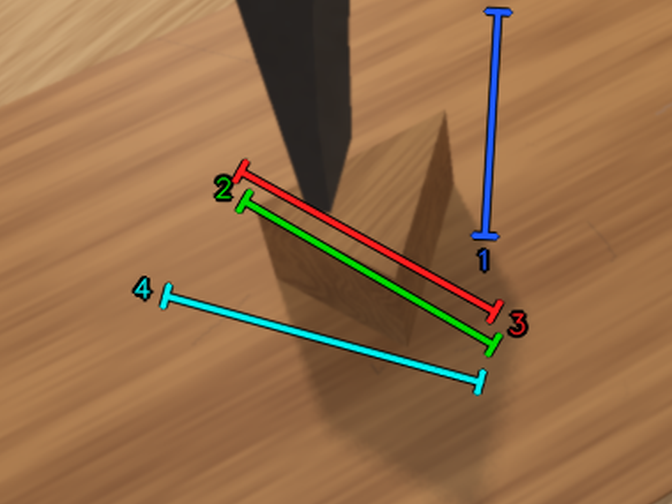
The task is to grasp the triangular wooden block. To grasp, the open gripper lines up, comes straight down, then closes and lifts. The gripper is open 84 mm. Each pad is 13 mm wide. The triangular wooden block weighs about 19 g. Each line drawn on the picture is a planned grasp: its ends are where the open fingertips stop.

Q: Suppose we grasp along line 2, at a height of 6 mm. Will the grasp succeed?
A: Yes
